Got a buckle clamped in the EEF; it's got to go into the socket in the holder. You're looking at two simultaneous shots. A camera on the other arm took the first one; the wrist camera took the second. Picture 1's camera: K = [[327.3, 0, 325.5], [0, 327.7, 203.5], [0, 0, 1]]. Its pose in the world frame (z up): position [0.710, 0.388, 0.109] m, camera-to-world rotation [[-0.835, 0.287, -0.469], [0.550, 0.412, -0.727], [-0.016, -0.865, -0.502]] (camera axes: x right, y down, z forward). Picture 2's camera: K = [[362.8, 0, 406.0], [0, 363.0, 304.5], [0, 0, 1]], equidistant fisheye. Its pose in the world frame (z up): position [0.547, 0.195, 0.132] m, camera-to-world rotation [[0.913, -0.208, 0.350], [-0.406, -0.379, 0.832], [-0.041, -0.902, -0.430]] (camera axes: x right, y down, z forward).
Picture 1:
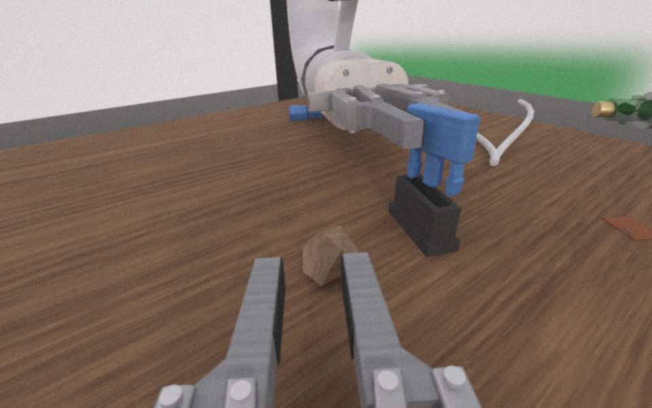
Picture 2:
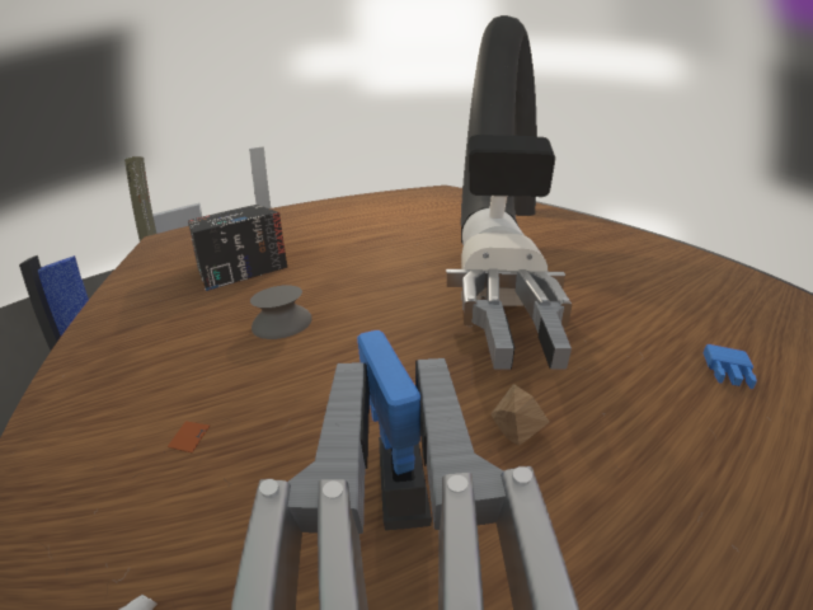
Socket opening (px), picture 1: (426, 190)
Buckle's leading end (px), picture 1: (431, 184)
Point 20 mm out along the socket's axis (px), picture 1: (431, 155)
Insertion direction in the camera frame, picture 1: [0.02, 0.86, 0.50]
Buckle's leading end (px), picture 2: (391, 441)
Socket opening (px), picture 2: (400, 445)
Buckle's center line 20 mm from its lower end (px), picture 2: (388, 404)
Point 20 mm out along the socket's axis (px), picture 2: (397, 407)
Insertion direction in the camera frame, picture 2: [0.04, 0.90, 0.43]
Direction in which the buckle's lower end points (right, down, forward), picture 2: [0.03, 0.88, 0.48]
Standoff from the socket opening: 3 mm
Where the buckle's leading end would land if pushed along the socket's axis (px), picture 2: (391, 446)
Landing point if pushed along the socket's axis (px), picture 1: (431, 189)

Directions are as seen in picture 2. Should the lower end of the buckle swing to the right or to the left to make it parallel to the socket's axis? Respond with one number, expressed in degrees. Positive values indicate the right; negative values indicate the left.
+1

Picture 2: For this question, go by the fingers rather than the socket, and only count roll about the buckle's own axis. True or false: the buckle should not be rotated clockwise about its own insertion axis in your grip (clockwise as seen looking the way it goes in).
False

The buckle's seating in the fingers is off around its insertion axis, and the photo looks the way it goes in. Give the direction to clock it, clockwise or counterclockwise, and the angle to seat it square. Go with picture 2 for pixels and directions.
clockwise, 17°

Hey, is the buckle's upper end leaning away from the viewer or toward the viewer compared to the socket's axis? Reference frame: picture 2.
Toward

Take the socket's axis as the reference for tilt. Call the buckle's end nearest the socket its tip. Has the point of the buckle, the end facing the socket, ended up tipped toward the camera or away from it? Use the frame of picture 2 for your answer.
Away from it

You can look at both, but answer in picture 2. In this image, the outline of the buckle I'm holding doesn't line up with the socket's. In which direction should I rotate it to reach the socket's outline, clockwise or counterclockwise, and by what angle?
Clockwise, 15°.

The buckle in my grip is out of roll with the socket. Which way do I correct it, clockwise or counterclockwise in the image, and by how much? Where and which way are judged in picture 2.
Clockwise, by 15°.
